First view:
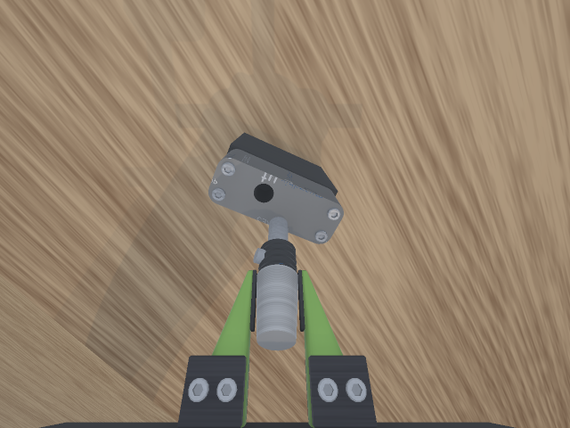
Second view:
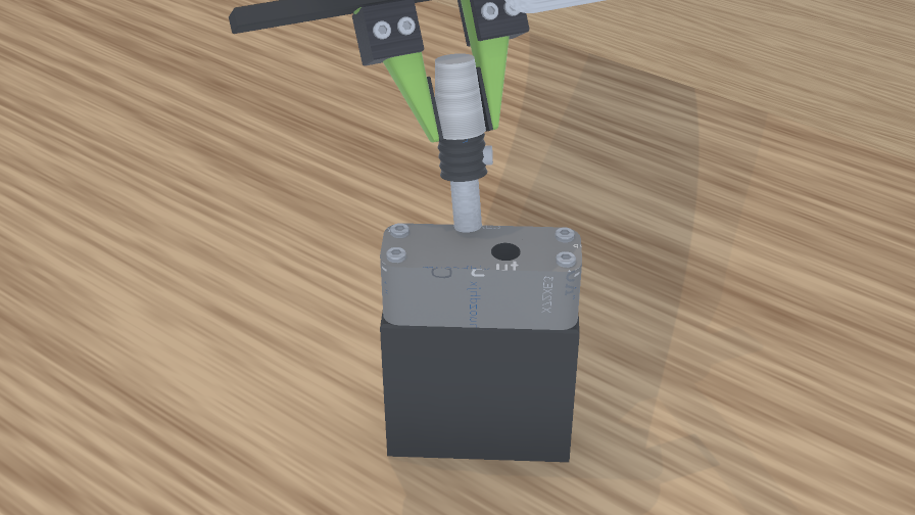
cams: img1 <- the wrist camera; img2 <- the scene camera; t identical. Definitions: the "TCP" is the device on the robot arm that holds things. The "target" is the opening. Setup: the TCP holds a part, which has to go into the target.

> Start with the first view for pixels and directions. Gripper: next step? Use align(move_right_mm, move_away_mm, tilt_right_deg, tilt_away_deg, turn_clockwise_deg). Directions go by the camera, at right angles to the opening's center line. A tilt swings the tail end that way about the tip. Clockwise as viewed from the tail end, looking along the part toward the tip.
align(-8.2, -15.5, 0, -14, 0)

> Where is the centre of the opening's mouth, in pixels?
[263, 193]

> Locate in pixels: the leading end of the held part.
[278, 223]

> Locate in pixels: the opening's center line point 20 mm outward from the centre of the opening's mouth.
[261, 208]

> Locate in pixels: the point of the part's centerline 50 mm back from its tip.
[276, 315]

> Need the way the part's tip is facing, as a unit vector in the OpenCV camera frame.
[0.01, -0.58, 0.82]

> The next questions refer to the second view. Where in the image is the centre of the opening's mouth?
[505, 251]

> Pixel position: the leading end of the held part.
[468, 227]

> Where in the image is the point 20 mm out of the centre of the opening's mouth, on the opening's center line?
[507, 202]

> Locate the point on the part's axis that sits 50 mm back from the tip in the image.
[456, 85]

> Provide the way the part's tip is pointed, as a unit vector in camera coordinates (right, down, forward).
[0.08, 0.91, 0.41]

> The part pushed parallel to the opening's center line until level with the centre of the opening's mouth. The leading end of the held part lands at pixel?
[468, 230]

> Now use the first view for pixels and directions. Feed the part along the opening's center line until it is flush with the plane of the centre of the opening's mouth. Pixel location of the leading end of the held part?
[278, 222]
